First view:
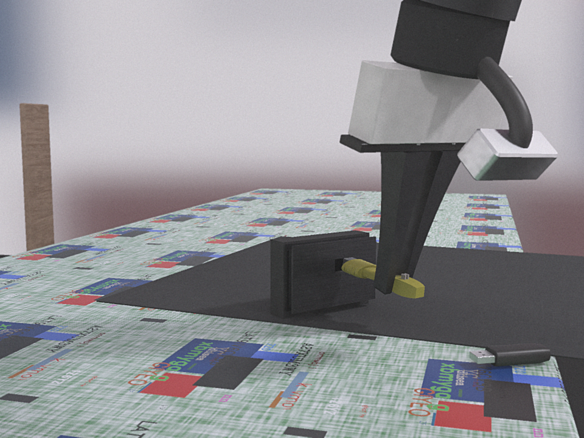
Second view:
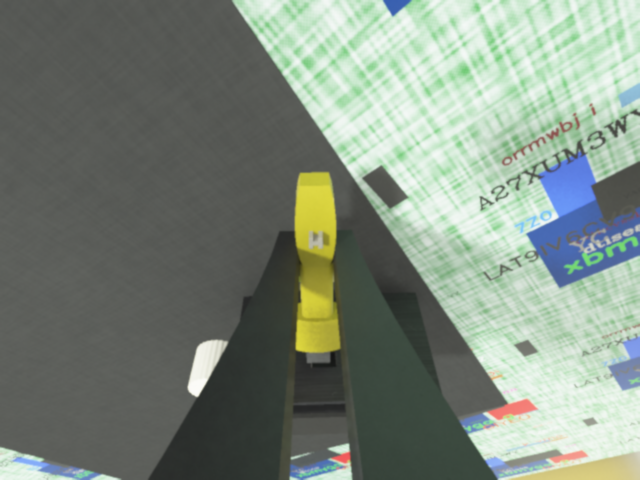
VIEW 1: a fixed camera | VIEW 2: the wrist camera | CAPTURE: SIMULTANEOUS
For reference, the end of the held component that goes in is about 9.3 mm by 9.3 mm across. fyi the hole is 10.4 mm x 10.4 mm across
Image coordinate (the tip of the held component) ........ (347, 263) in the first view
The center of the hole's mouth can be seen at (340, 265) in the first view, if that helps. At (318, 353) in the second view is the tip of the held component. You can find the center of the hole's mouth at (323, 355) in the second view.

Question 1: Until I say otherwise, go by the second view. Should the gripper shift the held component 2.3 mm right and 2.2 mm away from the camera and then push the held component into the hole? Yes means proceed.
No. Tilt the held component's back end 6° toward the camera, pivoting on its tip. Then make that move, and push it straight in.
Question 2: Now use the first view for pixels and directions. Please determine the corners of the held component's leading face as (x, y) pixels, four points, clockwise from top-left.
(343, 258), (351, 257), (350, 268), (342, 269)
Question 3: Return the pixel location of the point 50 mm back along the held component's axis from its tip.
(389, 280)
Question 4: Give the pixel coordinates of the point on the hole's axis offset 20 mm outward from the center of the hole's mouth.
(356, 269)
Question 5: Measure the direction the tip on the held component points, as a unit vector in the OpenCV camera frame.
[-0.57, -0.20, 0.79]
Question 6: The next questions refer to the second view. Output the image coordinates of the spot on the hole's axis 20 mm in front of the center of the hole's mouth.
(323, 329)
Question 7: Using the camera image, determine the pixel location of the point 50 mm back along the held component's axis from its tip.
(316, 263)
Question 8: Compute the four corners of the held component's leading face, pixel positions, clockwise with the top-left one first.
(307, 344), (328, 344), (329, 362), (307, 362)
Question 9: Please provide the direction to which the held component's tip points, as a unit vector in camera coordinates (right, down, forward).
[0.01, 0.79, 0.61]
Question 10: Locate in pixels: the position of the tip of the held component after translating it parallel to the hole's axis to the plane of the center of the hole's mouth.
(318, 360)
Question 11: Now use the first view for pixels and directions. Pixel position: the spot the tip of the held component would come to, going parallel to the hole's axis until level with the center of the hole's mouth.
(342, 262)
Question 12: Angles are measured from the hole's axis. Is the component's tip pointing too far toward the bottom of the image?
No
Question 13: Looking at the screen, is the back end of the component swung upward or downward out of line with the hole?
downward
